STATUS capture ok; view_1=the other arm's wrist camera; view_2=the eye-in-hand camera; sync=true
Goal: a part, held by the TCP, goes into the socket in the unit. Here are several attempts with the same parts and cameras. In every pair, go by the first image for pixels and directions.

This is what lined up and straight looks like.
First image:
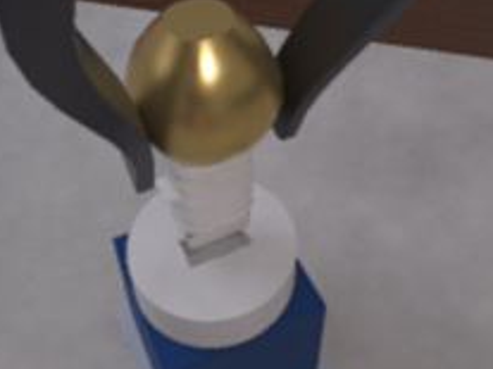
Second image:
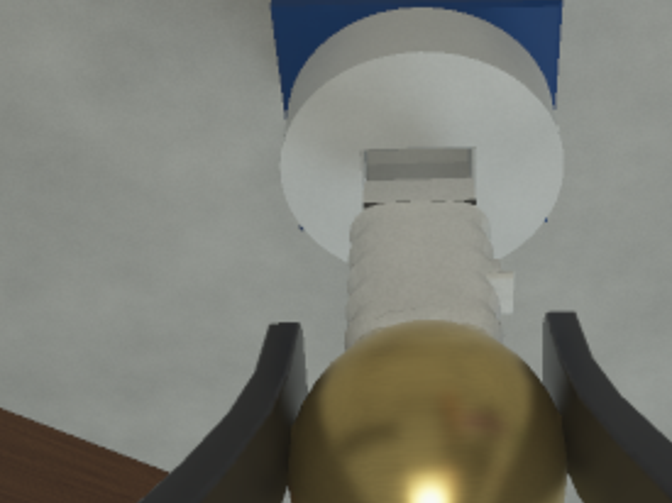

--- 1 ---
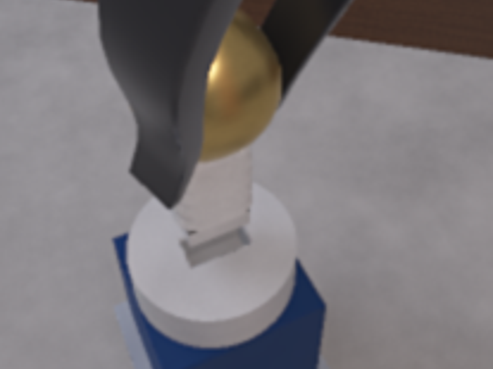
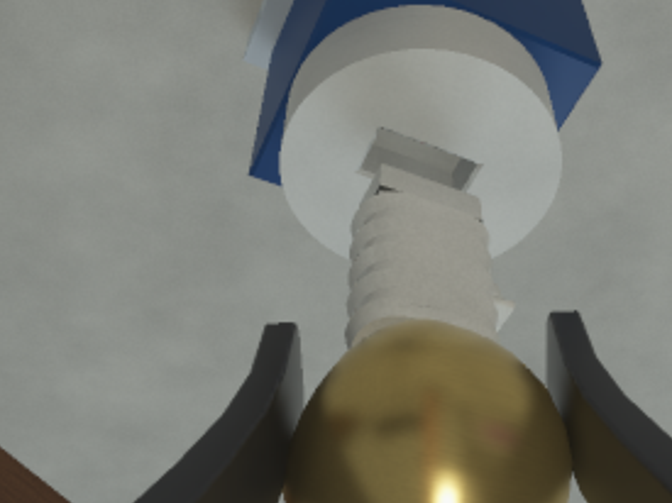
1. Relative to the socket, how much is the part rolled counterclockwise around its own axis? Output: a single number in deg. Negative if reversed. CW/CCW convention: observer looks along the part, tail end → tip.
0
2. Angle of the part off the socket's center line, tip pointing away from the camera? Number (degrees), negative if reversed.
0
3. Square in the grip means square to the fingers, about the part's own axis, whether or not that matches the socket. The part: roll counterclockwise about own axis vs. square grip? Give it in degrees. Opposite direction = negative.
-26
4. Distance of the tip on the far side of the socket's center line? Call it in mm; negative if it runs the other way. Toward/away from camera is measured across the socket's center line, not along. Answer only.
0
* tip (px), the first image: [213, 223]
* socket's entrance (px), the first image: [215, 241]
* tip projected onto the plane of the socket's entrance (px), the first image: [215, 240]
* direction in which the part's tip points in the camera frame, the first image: [0.01, 0.75, 0.66]

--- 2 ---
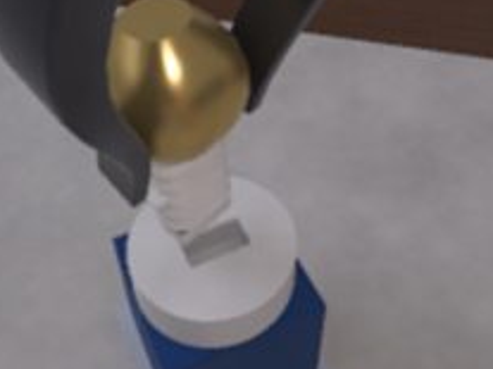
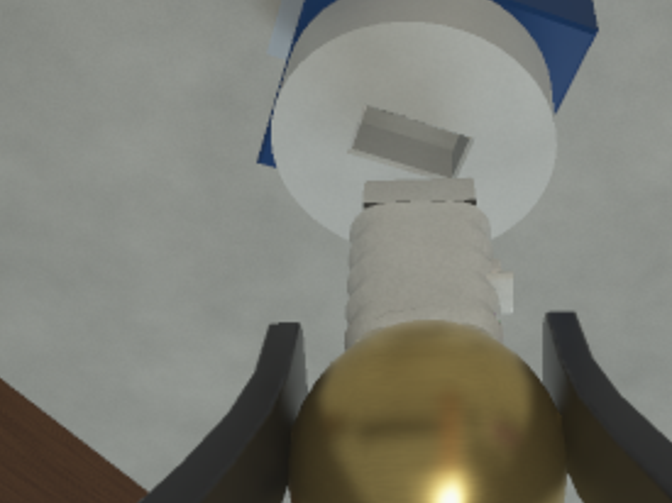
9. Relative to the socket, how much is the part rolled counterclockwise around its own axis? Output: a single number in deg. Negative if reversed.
+20
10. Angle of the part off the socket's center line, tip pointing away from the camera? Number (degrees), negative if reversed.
+2
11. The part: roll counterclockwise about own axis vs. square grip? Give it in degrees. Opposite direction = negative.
0
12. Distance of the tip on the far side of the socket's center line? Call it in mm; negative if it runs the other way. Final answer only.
+3
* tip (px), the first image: [197, 217]
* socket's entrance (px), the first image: [215, 241]
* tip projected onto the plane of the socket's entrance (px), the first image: [199, 235]
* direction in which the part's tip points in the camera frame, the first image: [0.06, 0.71, 0.70]
